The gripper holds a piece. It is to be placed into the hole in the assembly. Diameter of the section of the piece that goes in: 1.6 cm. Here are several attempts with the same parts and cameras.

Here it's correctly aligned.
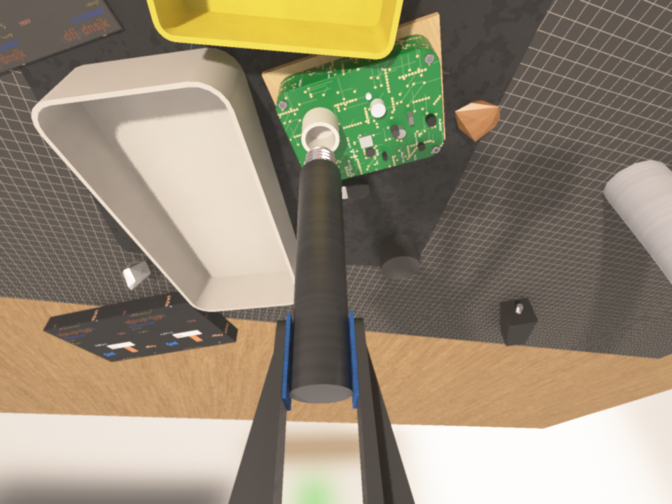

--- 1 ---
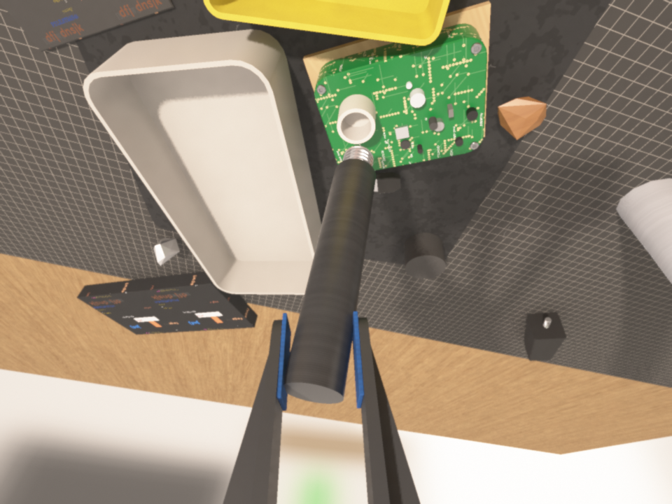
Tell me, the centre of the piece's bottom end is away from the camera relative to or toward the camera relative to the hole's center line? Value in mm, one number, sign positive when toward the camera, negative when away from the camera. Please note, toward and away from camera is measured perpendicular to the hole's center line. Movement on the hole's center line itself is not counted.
-4.5
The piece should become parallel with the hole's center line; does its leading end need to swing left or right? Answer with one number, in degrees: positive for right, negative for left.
-4.5
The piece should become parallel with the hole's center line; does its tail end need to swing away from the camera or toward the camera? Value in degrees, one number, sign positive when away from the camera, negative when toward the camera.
-0.5
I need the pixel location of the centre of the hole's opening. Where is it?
x=356, y=127
